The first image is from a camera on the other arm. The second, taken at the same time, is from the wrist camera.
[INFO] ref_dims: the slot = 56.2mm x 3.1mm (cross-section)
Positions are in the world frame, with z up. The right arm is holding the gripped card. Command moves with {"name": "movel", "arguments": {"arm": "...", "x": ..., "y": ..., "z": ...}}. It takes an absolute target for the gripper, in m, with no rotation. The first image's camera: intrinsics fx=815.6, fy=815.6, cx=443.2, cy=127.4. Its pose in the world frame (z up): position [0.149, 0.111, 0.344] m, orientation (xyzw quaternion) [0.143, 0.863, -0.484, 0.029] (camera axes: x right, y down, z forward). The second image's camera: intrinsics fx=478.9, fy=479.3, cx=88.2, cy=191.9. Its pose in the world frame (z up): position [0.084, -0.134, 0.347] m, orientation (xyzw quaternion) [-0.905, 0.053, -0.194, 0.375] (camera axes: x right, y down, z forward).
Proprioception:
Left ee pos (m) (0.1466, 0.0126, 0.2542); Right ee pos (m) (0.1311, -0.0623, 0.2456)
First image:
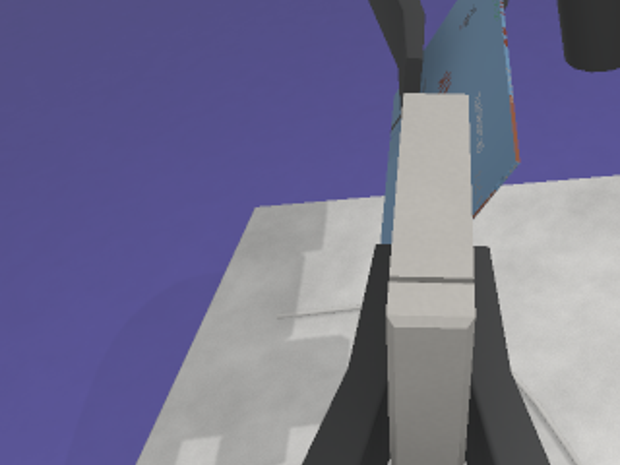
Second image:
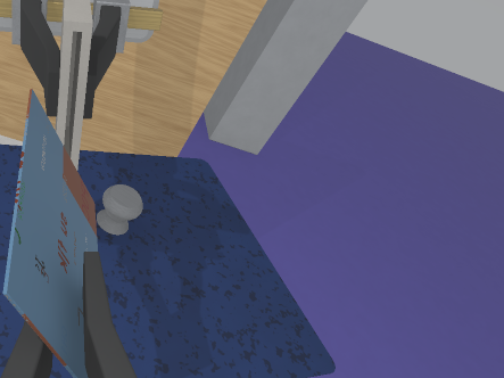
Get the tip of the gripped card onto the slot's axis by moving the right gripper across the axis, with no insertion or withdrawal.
{"name": "movel", "arguments": {"arm": "right", "x": 0.1299, "y": -0.0610, "z": 0.2582}}
